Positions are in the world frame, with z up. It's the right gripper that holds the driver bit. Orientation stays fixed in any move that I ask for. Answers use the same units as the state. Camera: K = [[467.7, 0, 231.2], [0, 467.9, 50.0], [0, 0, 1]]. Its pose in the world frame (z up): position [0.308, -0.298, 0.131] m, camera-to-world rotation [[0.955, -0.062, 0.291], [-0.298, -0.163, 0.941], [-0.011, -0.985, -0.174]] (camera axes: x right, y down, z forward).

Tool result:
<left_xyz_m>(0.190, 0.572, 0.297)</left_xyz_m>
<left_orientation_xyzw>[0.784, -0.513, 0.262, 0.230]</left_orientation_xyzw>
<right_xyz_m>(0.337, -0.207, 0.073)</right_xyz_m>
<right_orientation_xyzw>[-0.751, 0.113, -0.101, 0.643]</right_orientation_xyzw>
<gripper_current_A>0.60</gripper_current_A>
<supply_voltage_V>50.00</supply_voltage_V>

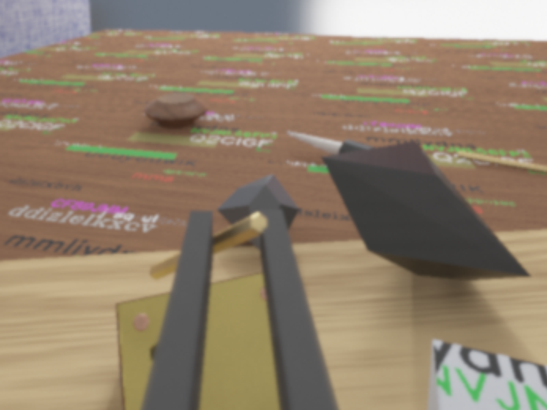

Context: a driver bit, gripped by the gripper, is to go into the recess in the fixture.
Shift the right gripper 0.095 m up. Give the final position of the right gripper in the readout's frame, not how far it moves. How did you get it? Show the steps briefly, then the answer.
Now at (0.337, -0.207, 0.073)
Move by (0.000, 0.000, 0.095)
x: 0.337 + 0.000 = 0.337
y: -0.207 + 0.000 = -0.207
z: 0.073 + 0.095 = 0.168
Answer: (0.337, -0.207, 0.168)

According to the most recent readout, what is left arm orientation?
[0.784, -0.513, 0.262, 0.230]
